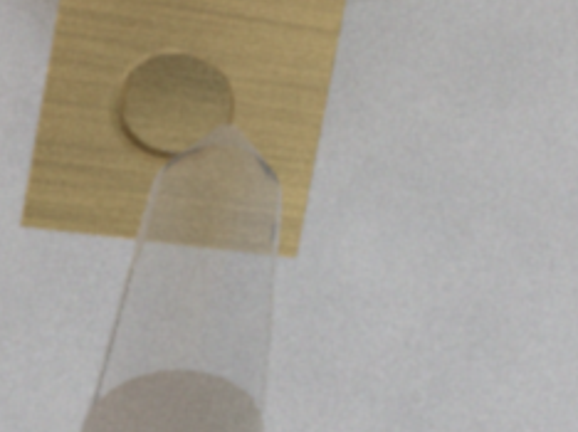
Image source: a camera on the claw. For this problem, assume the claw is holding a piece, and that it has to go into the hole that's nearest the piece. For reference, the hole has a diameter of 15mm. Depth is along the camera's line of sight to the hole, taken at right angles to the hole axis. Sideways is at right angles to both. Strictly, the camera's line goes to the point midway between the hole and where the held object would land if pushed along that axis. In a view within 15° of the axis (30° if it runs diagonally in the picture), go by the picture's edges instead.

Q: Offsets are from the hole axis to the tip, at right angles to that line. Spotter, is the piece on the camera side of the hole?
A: Yes
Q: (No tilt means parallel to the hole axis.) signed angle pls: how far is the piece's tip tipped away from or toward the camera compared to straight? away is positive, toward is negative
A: -14°
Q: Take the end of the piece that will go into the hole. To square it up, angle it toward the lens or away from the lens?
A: Away from the lens
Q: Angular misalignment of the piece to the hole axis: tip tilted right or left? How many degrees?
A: Left, 6 deg
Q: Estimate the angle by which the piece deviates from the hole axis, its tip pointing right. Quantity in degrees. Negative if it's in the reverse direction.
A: -6
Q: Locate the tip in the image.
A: x=227, y=136
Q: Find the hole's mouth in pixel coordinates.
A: x=172, y=107
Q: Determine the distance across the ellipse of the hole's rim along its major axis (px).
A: 114 px
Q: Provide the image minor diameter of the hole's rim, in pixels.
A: 106 px
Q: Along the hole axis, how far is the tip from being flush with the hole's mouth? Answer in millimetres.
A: 16.6 mm
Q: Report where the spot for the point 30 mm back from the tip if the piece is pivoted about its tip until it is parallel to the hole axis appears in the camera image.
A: x=194, y=235
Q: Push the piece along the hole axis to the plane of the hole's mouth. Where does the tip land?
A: x=240, y=100
